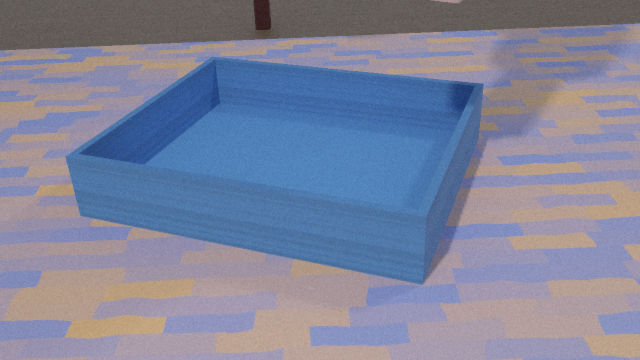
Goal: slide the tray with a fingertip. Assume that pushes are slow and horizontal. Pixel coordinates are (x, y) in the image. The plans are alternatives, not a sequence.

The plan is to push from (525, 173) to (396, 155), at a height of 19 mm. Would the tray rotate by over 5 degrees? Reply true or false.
false

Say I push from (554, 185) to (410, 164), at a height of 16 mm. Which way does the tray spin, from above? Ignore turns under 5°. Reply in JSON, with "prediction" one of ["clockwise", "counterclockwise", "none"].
{"prediction": "none"}

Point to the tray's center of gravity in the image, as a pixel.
(295, 157)

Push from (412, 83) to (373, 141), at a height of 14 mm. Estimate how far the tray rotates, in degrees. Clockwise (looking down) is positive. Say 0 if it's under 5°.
19

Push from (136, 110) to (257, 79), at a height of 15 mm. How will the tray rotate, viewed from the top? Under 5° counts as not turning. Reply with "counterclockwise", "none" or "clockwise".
clockwise

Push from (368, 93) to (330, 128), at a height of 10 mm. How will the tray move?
It slides along with almost no turn.

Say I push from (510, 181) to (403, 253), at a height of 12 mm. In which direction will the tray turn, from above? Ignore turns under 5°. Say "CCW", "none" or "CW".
CW

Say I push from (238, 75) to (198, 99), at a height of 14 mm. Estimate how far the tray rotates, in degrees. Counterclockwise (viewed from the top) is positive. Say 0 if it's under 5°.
14

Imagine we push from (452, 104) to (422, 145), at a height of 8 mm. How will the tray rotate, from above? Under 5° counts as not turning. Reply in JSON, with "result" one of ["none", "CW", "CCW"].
{"result": "CW"}
